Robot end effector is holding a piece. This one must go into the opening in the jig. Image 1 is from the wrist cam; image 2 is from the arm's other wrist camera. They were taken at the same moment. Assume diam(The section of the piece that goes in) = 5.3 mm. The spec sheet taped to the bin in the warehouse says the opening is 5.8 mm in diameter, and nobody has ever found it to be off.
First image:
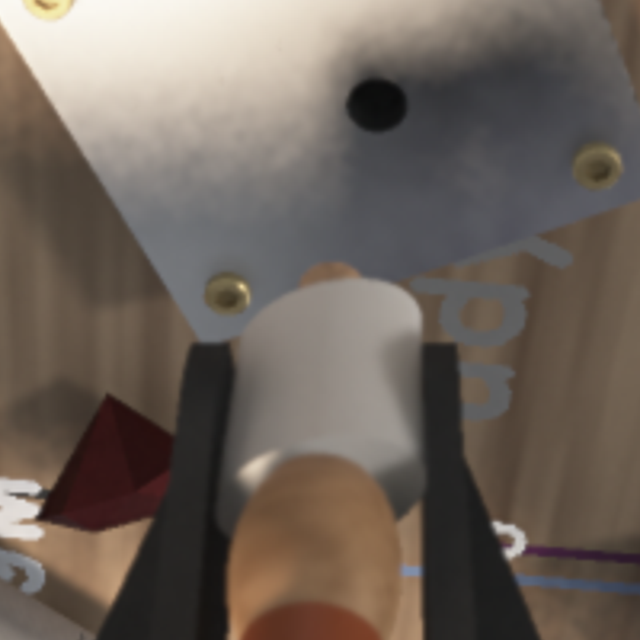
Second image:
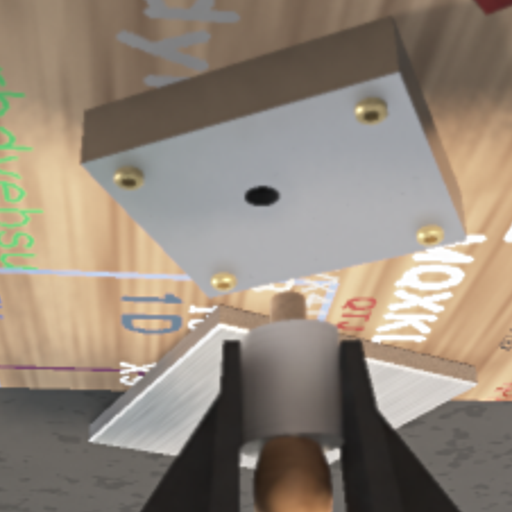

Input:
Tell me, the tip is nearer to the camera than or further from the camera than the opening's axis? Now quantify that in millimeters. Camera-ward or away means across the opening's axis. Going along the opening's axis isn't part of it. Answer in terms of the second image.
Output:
Nearer, 4.6 mm

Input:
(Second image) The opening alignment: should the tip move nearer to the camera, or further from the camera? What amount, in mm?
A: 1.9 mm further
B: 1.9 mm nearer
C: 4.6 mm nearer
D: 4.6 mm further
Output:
D
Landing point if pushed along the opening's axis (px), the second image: [283, 178]
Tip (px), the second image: [288, 299]
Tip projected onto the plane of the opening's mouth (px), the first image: [342, 149]
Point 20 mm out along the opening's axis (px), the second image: [264, 306]
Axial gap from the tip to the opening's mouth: 21.5 mm
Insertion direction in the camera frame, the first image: [0.01, -0.48, 0.88]
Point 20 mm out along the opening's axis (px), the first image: [372, 228]
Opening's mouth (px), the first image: [377, 105]
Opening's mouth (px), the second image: [262, 196]
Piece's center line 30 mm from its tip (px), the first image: [314, 589]
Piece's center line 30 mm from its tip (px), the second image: [292, 501]
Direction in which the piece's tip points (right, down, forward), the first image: [0.00, -0.48, 0.88]
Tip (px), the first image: [331, 287]

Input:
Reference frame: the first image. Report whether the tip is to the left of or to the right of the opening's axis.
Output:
Left

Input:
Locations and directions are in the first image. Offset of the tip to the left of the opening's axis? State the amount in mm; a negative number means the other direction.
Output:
3.0

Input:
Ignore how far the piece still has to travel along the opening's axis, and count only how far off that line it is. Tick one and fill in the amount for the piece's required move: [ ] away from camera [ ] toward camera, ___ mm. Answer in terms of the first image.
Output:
Toward camera, 4.9 mm

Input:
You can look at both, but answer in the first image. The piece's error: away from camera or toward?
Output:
Away from the camera.
